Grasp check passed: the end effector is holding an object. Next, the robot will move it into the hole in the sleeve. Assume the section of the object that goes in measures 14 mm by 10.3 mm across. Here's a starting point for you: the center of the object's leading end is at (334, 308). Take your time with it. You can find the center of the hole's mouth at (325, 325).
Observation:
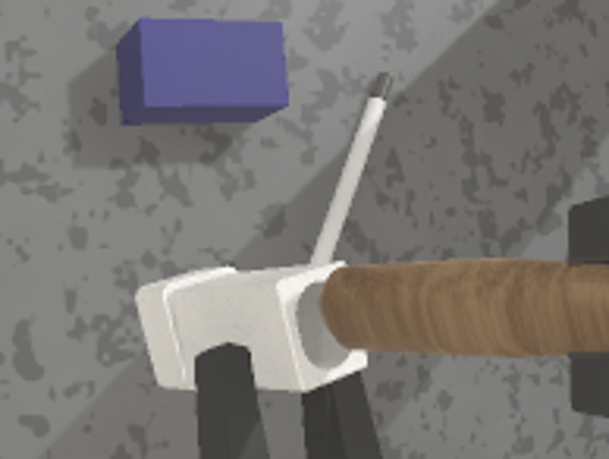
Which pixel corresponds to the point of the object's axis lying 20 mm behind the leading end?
(424, 308)

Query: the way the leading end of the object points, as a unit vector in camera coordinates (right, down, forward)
[-0.62, -0.04, 0.79]

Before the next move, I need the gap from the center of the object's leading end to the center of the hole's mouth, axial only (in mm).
3.2

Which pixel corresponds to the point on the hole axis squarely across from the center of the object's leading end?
(337, 325)

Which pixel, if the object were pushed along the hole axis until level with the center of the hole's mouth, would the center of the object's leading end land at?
(321, 308)

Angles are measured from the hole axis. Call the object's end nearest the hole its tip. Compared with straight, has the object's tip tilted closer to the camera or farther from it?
Closer to the camera.

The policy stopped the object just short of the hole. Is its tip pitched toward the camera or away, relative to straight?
Its tip is pitched toward the camera.

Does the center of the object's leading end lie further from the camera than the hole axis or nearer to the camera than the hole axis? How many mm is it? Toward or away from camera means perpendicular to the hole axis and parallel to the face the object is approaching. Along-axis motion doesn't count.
0.7 mm nearer

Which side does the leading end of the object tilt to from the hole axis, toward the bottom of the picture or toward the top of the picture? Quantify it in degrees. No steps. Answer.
1 degree up

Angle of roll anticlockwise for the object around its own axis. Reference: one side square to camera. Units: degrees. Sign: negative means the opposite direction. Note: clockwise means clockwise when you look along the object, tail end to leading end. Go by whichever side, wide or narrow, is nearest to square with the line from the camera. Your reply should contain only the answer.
26

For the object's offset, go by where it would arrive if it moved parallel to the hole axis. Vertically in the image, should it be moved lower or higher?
Lower

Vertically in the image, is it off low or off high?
High

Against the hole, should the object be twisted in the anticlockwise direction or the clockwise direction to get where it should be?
clockwise

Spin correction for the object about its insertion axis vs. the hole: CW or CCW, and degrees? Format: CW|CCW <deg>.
CW 11
